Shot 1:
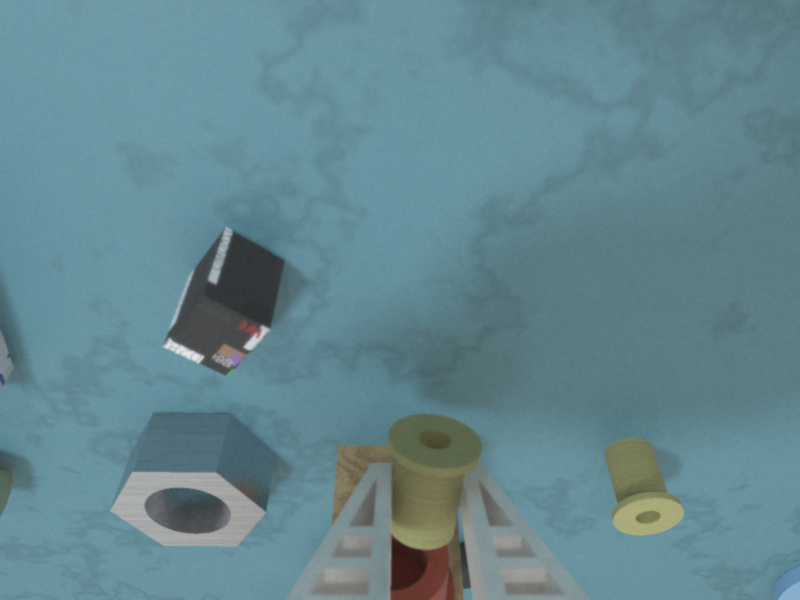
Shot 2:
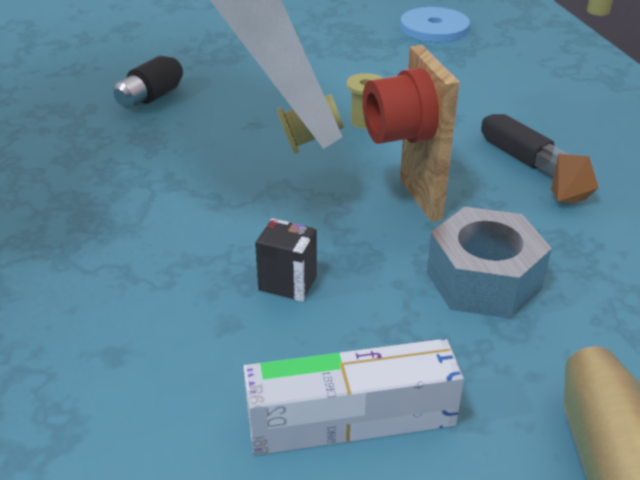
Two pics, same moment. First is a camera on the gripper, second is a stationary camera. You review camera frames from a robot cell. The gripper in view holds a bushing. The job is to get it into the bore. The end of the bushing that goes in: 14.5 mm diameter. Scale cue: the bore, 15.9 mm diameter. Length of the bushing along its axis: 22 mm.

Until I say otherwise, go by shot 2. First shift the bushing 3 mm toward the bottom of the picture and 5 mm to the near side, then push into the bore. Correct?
Not yet. Tilt the bushing's tail end 13° toward the top of the picture and 16° to the near side, pivoting on its tip. Then make that move, and guide it straight in.
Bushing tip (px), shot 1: (421, 525)
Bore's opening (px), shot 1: (393, 556)
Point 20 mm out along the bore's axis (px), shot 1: (393, 509)
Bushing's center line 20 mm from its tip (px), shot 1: (433, 448)
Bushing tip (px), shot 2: (337, 110)
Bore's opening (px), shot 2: (373, 112)
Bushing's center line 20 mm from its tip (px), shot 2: (291, 129)
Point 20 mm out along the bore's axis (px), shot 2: (326, 120)
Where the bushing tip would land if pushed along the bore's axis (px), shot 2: (368, 106)
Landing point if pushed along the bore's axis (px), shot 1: (420, 555)
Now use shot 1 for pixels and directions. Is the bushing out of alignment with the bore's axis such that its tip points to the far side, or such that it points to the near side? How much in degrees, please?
Near side, 19°
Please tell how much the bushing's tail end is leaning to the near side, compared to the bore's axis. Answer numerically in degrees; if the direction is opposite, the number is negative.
-19
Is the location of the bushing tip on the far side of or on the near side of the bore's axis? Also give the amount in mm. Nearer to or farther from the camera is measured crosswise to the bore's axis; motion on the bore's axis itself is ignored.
0 mm
